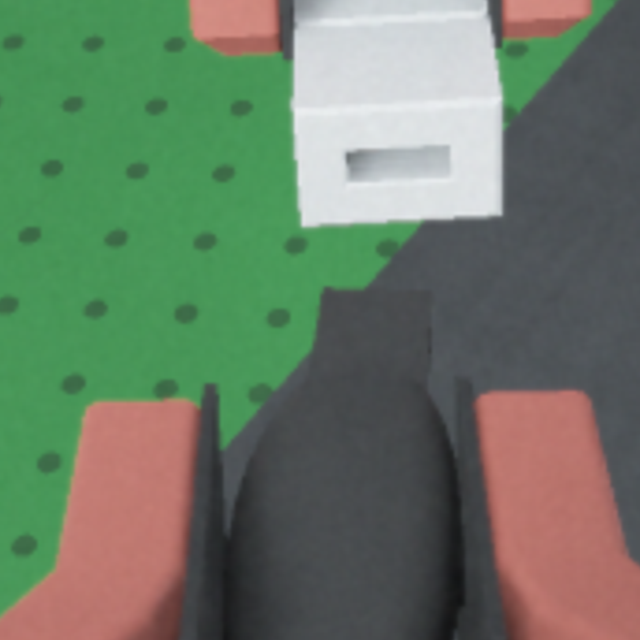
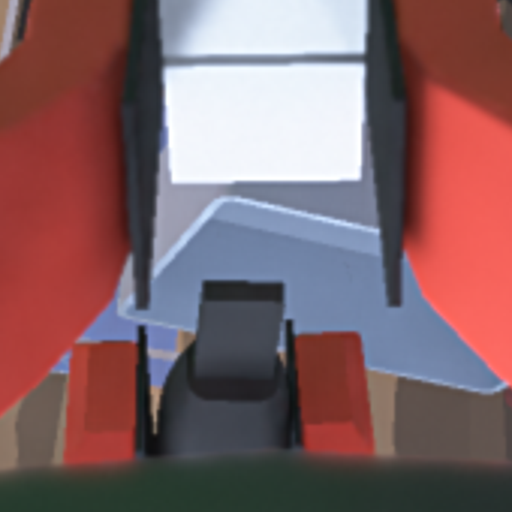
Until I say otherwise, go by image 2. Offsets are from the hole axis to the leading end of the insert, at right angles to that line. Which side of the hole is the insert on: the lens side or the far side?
the lens side

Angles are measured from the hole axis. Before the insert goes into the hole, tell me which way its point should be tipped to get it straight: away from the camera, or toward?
Away

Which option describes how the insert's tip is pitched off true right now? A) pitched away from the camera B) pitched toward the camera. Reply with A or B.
B

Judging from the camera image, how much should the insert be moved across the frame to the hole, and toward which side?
2.0 mm toward the right

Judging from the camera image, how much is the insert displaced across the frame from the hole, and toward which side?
2.0 mm toward the left

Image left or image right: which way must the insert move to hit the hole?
Image right

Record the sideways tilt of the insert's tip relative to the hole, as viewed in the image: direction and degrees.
Right, 6°
